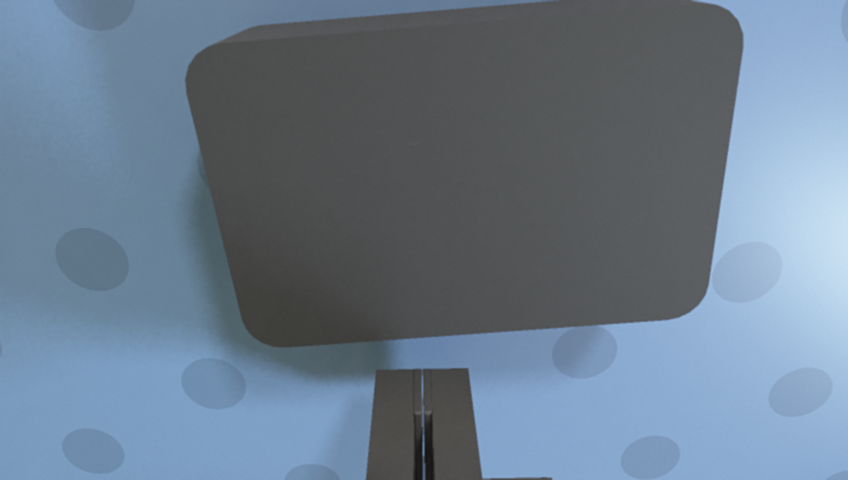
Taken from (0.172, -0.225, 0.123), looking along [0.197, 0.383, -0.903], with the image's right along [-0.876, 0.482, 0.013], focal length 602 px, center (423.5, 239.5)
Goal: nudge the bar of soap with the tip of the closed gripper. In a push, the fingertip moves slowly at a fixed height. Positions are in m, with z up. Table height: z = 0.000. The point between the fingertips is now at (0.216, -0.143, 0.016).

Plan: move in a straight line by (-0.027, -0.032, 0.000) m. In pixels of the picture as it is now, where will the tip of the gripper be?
(462, 249)

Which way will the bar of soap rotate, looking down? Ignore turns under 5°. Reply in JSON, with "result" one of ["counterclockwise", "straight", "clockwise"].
{"result": "straight"}

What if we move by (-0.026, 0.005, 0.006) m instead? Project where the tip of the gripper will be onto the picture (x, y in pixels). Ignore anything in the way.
(541, 397)

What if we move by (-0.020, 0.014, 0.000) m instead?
(527, 416)
